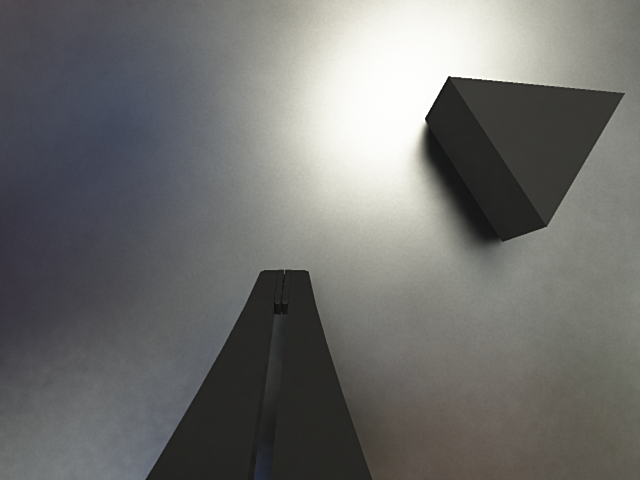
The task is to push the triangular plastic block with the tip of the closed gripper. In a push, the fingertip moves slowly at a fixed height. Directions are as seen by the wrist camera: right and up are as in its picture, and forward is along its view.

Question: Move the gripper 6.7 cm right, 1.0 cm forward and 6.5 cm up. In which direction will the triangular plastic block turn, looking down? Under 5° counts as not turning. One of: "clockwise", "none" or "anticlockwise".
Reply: clockwise

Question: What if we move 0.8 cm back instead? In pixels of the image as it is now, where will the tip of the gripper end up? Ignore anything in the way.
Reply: (282, 277)

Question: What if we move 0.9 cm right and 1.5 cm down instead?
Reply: (316, 326)
